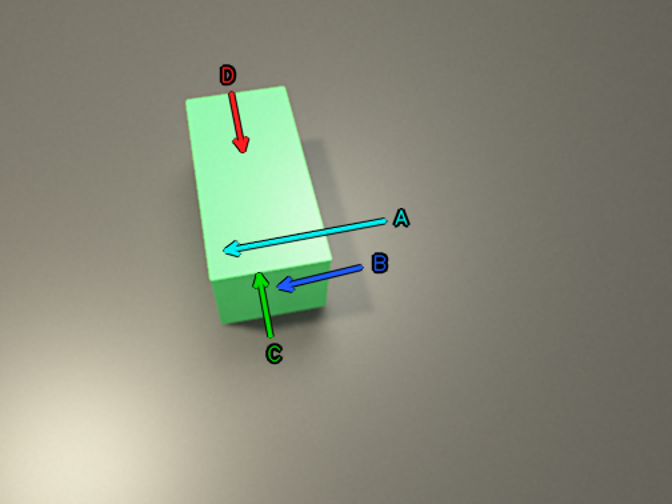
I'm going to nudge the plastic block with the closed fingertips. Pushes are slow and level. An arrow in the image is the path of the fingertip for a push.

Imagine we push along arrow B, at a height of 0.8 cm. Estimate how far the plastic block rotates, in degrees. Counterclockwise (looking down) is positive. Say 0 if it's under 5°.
-29
